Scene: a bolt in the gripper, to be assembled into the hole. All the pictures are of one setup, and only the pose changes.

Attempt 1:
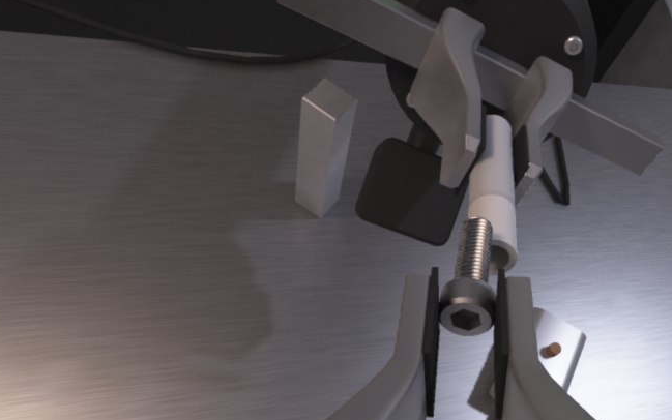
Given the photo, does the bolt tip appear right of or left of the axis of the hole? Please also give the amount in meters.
left, 0.0029 m
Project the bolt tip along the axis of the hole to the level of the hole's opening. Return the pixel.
(477, 226)

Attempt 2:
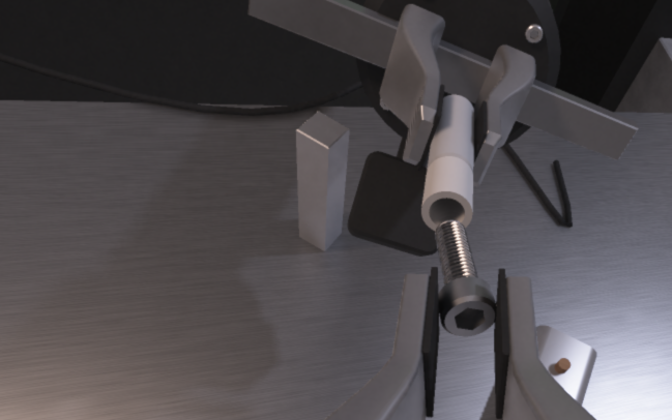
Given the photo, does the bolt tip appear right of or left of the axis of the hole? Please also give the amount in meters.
right, 0.0009 m
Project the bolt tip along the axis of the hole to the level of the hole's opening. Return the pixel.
(451, 210)

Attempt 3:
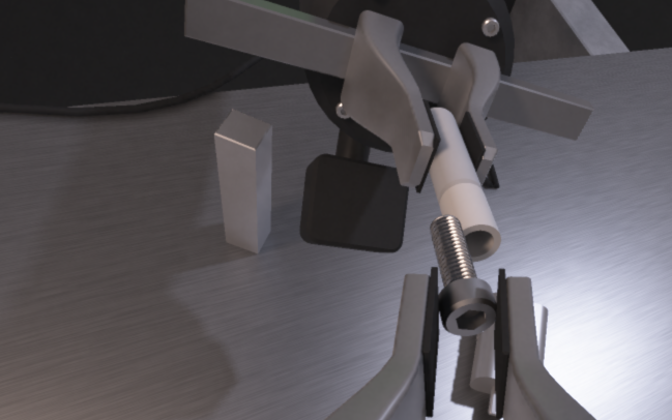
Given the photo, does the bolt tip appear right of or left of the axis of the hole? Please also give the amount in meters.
left, 0.0049 m
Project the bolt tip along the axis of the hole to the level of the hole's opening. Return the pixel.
(442, 217)

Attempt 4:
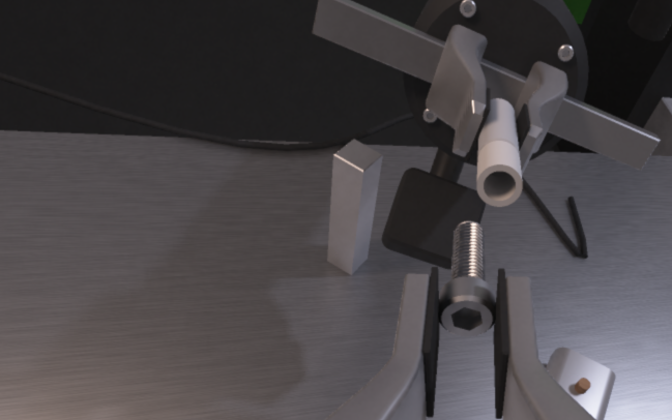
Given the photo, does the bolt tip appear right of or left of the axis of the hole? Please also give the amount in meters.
left, 0.0061 m
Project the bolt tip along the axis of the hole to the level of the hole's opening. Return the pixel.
(472, 183)

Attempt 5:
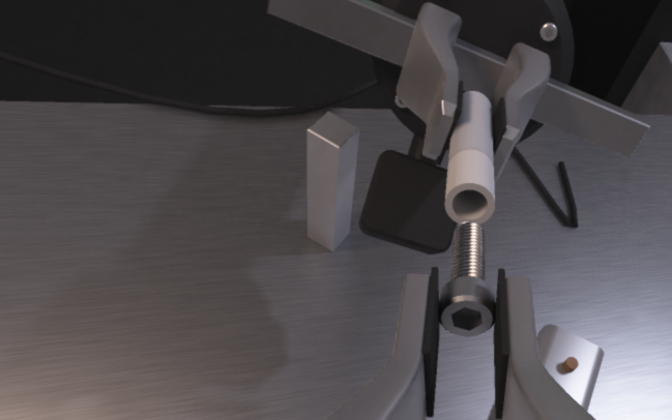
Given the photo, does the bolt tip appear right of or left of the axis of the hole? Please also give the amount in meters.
0.0000 m
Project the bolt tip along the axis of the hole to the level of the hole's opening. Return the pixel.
(469, 205)

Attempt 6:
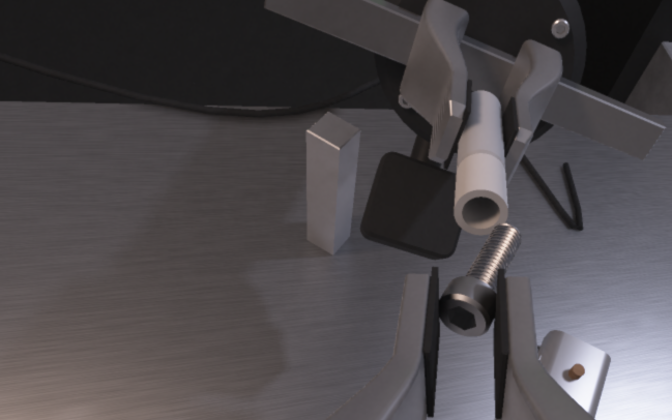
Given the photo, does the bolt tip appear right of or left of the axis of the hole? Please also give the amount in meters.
right, 0.0048 m
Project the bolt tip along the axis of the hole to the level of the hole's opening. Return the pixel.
(506, 226)

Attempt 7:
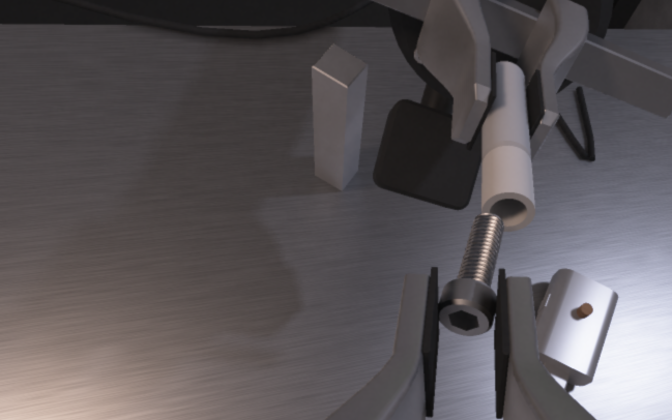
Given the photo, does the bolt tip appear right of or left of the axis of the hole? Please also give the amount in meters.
left, 0.0037 m
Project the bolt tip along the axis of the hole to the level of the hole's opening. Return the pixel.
(489, 212)

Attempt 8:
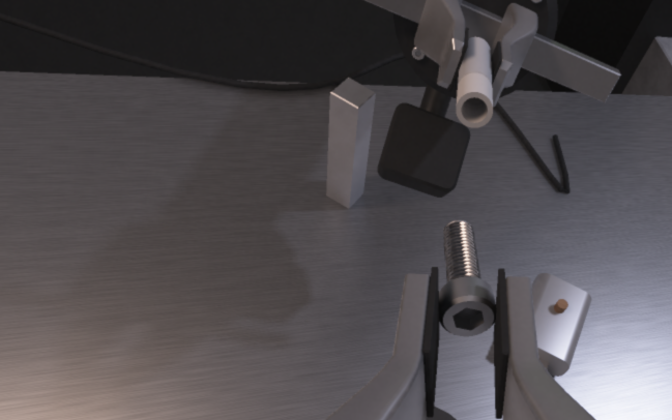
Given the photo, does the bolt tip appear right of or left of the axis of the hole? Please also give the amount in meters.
left, 0.0027 m
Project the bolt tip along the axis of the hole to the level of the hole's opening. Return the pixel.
(464, 100)
